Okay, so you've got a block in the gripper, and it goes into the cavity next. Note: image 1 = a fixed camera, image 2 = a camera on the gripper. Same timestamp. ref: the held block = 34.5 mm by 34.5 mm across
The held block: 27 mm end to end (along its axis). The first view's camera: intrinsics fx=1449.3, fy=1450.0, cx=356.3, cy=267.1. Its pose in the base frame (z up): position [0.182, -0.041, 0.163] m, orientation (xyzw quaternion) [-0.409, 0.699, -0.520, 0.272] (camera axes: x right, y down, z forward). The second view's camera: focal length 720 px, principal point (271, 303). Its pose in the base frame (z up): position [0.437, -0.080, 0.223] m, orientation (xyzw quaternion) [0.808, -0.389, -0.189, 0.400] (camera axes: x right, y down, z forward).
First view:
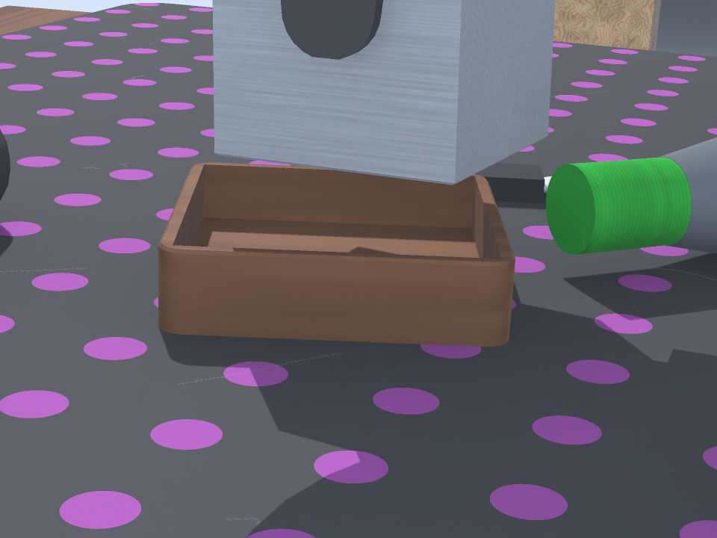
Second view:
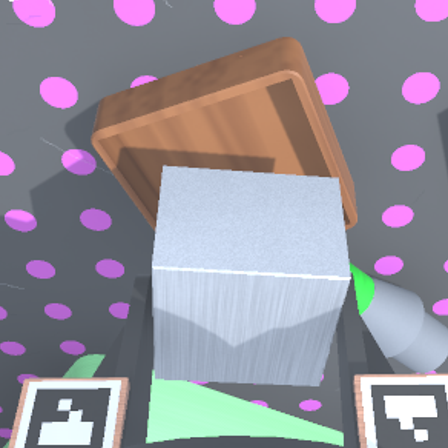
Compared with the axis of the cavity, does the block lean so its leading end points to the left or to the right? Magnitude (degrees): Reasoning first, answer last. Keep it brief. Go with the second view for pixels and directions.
Leading end at (244, 233)
20 mm back along its center line: (244, 305)
If it were straight, that would be at (243, 307)
The difference has a component of 1.5 px to the right
At about 5.07 px/mm, that's 1.5 / 5.07 = 0.3 mm
Its rear end leans asin(0.3 / 20) = 1° that way, so its leading end points to the left
Answer: 1° left

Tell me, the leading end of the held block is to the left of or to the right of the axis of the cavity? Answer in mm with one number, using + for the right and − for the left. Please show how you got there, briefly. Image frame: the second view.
Leading end at (244, 233), cavity at (232, 184)
Gap along the axis ≈ 8.8 mm
Pushed straight in, it lands at (245, 204)
Its miss has a component of 13.9 px to the right
Scale that way ≈ 4.57 px/mm
Offset = 13.9 / 4.57 = 3.0 mm
Answer: +3.0

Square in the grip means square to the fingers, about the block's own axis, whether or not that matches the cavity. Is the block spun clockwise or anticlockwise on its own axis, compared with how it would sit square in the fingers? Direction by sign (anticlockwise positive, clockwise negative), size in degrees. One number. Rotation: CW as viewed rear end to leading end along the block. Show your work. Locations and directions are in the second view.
Across its leading end, its midline runs from (163, 228) to (324, 238)
Square in the fingers, that would run from (164, 235) to (325, 231)
So it's rolled about 7° clockwise
Answer: -7

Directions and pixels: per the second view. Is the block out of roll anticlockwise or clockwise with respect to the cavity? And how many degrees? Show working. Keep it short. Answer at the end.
Across its leading end, its midline runs from (163, 228) to (324, 238)
Matched to the cavity, that would run from (172, 254) to (321, 211)
So it's rolled about 27° clockwise
Answer: 27° clockwise

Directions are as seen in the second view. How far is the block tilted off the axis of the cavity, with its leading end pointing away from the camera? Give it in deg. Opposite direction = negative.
+2

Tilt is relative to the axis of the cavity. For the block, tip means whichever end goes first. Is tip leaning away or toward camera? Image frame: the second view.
away

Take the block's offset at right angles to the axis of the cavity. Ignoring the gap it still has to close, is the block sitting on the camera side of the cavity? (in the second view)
No

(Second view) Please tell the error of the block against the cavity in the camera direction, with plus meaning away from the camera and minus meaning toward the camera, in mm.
+5.6 mm
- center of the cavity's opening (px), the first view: (338, 207)
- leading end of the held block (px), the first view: (387, 146)
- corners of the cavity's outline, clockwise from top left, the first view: (204, 164), (474, 175), (501, 258), (172, 245)
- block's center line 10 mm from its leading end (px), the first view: (389, 74)
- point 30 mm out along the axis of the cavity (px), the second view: (227, 294)
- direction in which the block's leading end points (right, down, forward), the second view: [-0.02, -0.77, 0.64]
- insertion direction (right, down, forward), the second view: [-0.01, -0.79, 0.61]
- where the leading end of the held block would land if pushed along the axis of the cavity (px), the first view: (384, 208)

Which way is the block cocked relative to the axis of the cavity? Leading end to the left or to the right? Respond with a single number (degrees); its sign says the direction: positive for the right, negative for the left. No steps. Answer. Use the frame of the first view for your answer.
+2
